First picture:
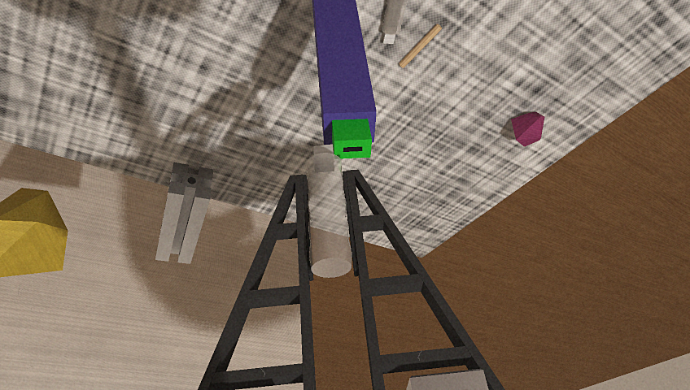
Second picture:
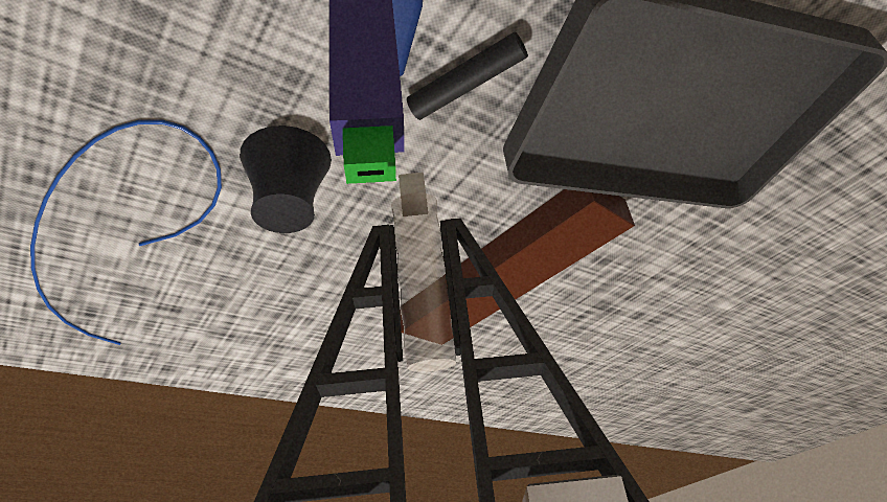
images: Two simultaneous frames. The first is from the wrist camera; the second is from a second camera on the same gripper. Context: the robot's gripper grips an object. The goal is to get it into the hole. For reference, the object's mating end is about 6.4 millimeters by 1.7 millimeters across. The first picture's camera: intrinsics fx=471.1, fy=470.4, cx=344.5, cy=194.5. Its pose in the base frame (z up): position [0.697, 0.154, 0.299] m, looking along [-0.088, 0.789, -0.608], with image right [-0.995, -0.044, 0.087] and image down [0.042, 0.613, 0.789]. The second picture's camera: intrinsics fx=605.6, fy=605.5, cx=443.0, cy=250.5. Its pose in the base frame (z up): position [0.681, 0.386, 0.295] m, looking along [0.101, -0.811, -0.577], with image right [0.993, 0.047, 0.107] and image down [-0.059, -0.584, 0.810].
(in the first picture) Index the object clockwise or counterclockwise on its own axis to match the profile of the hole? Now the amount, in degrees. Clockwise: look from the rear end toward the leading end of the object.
clockwise, 3 degrees
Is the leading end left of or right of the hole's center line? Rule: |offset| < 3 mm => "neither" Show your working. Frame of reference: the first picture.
Leading end at (323, 147), hole at (352, 149)
Gap along the axis ≈ 0.2 mm
Pushed straight in, it lands at (323, 146)
Its miss has a component of 29.3 px left
Scale that way ≈ 2.92 px/mm
Offset = 29.3 / 2.92 = 10.0 mm
Answer: left
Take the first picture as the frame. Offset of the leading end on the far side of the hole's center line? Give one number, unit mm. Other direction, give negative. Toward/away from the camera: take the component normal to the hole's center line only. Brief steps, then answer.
The first picture: leading end at (323, 147), hole at (352, 149)
The second picture: leading end at (411, 175), hole at (370, 173)
Let g be the gap along the axis, d the offset away from the first picture's camera, and s the offset to the right in the first picture
s ≈ -10.0 mm
In the first picture it looks -2.3 mm out along the axis: 0.65 g + 0.76 d + 0.04 s = -2.3
In the second picture it looks 1.0 mm out along the axis: 0.8 g - 0.59 d + 0.08 s = 1.0
Solving: g = 0.2 mm, d = -2.7 mm
Answer: -2.7
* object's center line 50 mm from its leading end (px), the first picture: (331, 266)
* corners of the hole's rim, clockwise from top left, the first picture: (343, 147), (362, 146), (362, 151), (343, 152)
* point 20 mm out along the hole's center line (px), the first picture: (359, 190)
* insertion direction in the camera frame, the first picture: [-0.09, -0.71, 0.69]
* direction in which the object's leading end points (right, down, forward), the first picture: [-0.08, -0.70, 0.71]
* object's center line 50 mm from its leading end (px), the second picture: (431, 362)
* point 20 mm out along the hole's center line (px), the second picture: (374, 241)
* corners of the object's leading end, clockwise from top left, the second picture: (398, 174), (423, 172), (423, 175), (398, 178)
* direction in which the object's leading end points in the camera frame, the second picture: [-0.12, -0.88, 0.46]
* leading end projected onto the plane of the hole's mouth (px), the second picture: (411, 174)
